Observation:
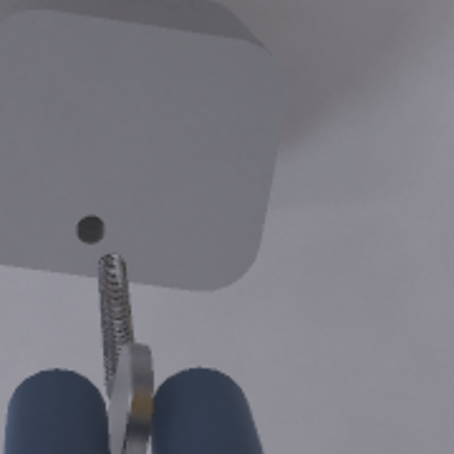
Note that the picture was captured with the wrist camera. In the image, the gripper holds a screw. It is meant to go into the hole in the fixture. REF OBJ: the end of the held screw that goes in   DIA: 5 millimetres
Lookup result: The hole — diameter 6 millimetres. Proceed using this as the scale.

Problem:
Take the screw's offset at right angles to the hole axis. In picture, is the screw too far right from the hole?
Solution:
Yes
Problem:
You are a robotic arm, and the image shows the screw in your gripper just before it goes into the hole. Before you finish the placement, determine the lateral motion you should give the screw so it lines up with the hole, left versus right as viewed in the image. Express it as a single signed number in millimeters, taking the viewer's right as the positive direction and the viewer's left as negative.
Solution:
-2.4 mm
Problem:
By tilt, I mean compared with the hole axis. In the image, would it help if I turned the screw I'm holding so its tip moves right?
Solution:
No
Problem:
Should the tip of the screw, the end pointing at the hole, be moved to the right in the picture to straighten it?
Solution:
No
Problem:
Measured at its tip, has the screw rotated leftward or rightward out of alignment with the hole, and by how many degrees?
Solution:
Rightward, 4°
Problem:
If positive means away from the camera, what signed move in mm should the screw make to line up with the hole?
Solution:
+9.2 mm
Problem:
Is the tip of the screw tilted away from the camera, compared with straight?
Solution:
No
